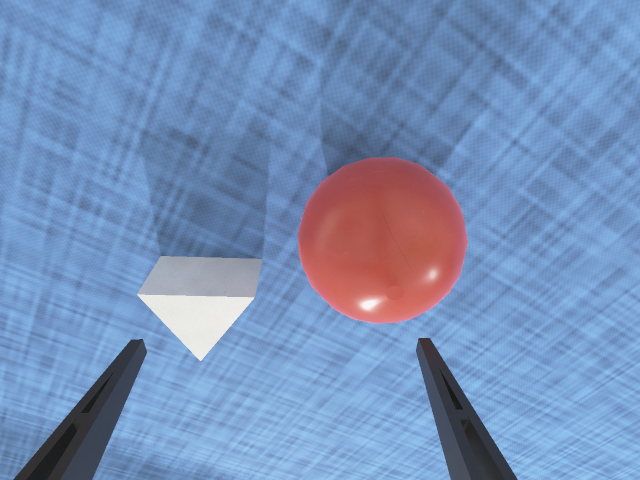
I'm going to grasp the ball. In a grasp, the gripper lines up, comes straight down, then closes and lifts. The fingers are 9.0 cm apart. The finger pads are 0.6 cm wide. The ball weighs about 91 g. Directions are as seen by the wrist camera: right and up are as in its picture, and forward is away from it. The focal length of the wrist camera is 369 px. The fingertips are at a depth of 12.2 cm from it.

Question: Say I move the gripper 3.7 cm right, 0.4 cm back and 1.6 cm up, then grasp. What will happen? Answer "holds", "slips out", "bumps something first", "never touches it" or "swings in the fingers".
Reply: never touches it
